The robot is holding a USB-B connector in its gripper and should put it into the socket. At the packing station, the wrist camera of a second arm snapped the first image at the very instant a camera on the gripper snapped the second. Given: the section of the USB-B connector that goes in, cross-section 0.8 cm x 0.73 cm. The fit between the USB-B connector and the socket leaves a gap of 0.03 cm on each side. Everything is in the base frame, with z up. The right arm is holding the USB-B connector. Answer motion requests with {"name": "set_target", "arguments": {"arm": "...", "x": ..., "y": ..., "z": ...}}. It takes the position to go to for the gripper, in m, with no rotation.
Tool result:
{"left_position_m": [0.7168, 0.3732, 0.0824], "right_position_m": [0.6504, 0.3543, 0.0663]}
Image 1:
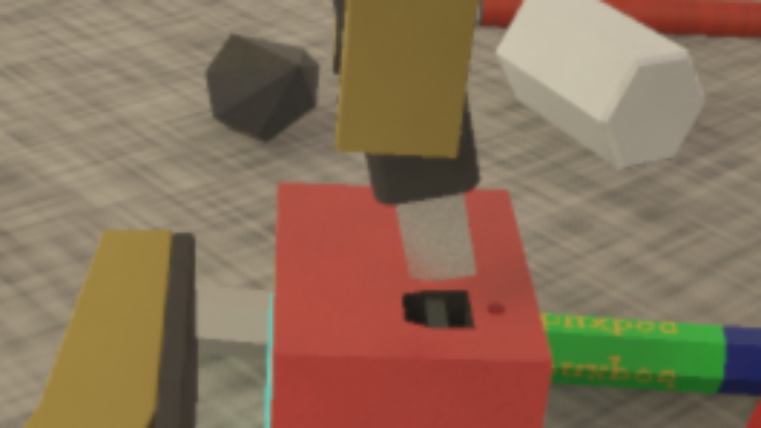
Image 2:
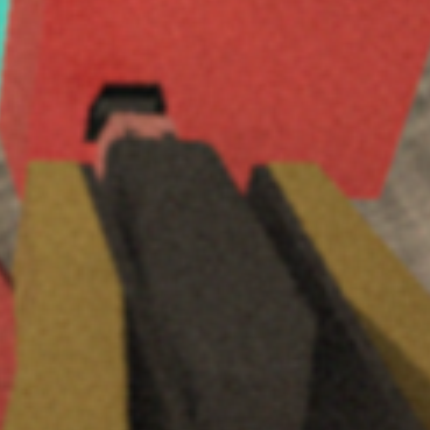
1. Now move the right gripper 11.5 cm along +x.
{"name": "set_target", "arguments": {"arm": "right", "x": 0.7654, "y": 0.3543, "z": 0.0663}}
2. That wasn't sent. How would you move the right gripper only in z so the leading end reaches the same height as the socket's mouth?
{"name": "set_target", "arguments": {"arm": "right", "x": 0.6504, "y": 0.3543, "z": 0.0593}}
